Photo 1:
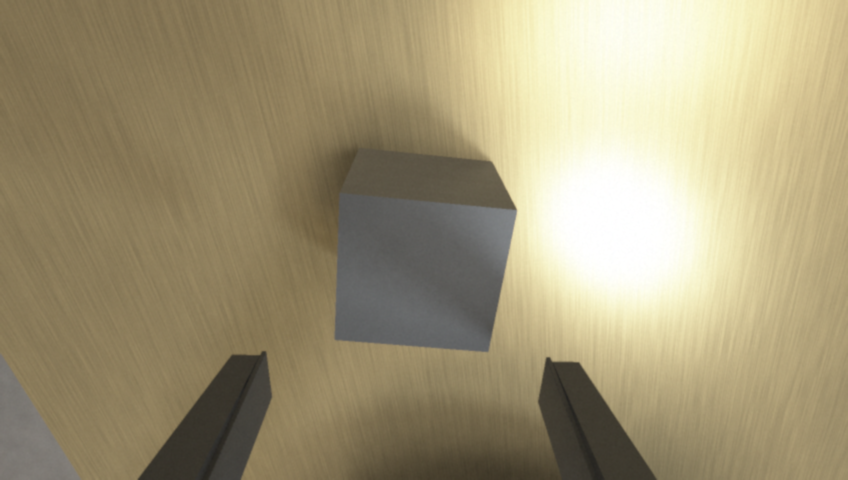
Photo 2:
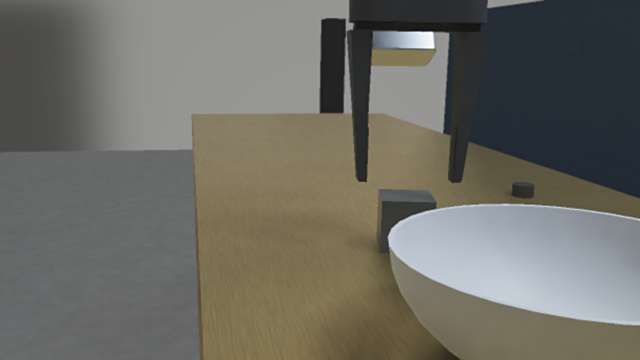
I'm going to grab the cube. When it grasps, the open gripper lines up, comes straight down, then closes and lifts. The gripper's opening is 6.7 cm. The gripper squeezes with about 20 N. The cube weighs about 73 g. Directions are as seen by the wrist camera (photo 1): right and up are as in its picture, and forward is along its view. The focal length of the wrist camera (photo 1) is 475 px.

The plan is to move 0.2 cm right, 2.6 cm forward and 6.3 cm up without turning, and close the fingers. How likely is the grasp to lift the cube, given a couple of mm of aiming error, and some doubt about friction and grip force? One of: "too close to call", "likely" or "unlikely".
too close to call

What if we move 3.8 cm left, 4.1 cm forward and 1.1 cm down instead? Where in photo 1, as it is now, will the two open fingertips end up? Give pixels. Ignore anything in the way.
(193, 371) and (396, 376)

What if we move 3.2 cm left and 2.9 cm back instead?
(43, 417) and (407, 424)
